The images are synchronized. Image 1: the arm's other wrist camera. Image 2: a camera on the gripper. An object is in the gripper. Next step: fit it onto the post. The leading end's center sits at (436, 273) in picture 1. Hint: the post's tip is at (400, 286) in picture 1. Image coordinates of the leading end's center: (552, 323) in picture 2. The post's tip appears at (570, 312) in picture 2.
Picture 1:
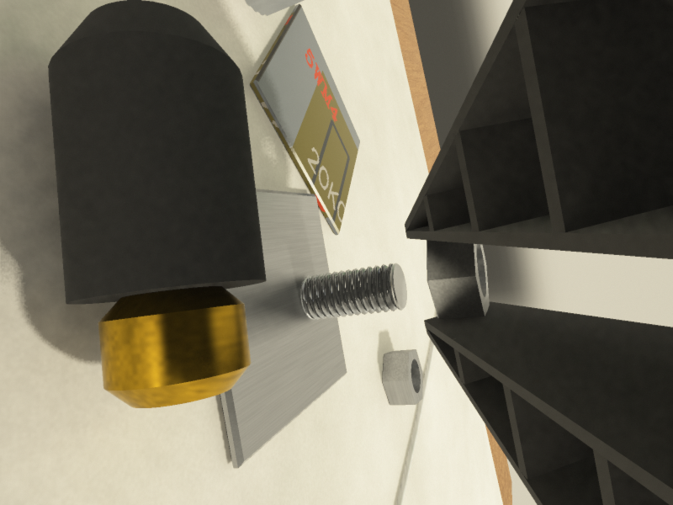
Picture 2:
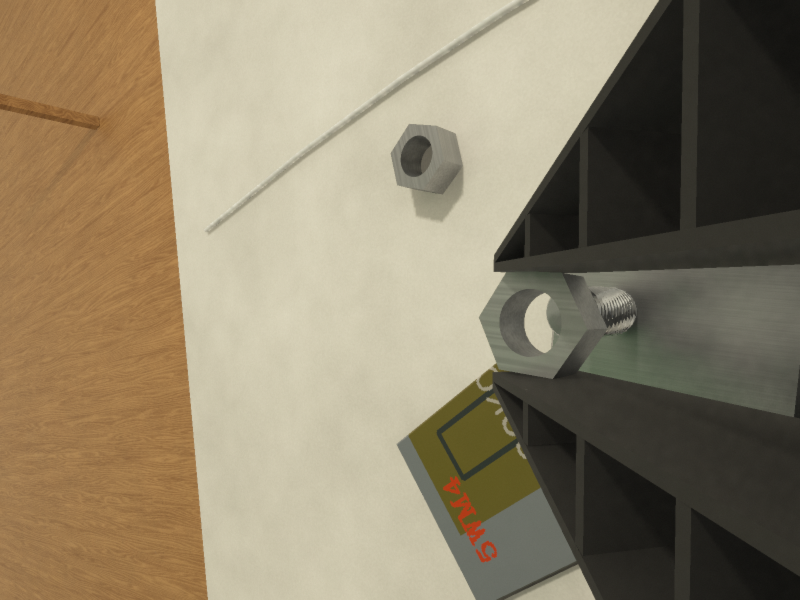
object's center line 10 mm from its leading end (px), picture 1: (480, 269)
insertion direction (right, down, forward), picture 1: [-0.91, 0.15, 0.39]
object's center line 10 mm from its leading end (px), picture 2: (529, 322)
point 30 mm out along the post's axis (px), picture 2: (496, 315)
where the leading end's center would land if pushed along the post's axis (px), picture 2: (572, 321)
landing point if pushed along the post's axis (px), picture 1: (398, 278)
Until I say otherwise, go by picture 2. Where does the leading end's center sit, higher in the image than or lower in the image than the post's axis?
lower
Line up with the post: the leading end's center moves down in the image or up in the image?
up
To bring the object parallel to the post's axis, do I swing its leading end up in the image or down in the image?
up
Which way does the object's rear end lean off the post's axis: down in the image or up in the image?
up
